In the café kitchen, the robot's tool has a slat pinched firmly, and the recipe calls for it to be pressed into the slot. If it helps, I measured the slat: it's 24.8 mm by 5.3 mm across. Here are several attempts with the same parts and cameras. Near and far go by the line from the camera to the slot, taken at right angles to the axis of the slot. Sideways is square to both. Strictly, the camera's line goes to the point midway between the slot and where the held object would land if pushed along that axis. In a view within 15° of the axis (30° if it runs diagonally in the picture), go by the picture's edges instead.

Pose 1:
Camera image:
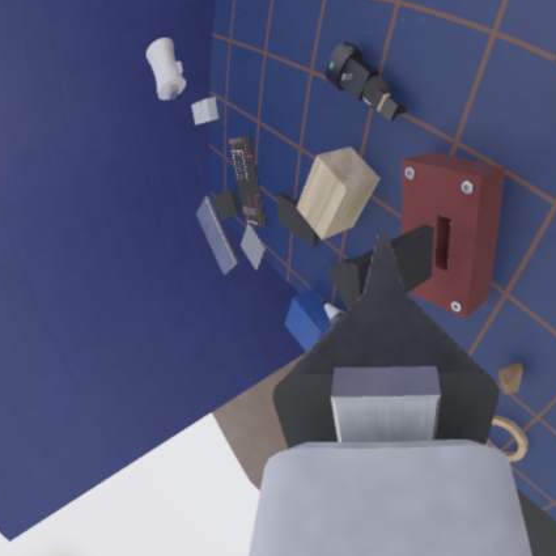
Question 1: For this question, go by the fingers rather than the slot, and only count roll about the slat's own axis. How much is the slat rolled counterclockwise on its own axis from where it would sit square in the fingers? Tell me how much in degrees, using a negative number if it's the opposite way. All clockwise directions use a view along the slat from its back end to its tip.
0
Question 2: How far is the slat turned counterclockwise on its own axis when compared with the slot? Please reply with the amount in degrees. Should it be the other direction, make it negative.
0
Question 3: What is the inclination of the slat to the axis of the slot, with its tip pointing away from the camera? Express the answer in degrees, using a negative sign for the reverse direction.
0
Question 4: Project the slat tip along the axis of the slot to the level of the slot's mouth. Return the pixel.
(442, 243)

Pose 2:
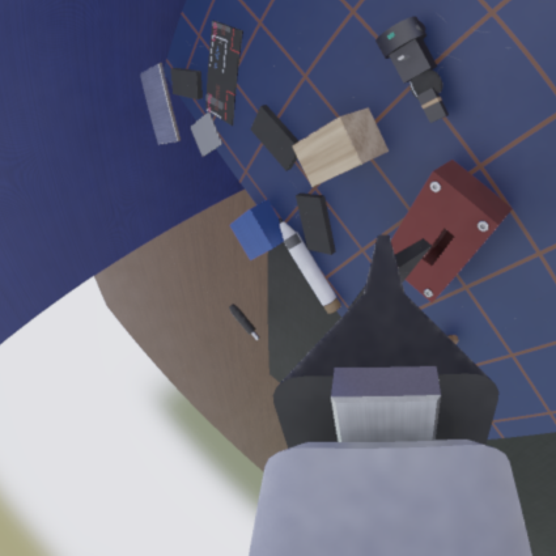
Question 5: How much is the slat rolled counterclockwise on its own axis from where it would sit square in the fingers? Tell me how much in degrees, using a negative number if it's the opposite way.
-31
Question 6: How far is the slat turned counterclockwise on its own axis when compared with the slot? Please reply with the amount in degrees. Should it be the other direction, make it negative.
0
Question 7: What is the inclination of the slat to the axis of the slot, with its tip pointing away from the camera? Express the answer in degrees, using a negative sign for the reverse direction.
20
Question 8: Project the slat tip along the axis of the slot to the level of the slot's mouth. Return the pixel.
(443, 232)
